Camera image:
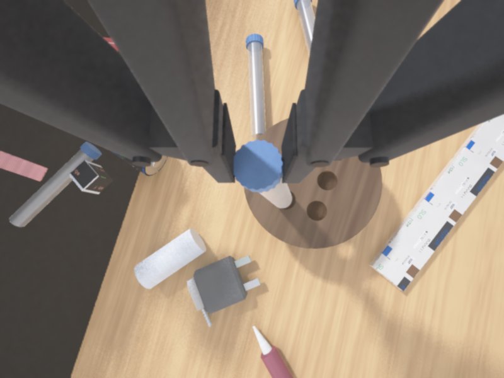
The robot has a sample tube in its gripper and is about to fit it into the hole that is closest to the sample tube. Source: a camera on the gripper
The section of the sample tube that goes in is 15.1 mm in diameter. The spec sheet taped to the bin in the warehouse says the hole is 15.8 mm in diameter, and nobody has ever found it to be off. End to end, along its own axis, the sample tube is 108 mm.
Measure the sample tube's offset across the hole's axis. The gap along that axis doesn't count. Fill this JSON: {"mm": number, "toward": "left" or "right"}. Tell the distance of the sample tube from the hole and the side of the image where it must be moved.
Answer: {"mm": 3, "toward": "right"}
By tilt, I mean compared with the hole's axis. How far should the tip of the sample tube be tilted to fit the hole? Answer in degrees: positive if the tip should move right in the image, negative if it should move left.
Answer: -7°
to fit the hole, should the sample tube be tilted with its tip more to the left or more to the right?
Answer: left
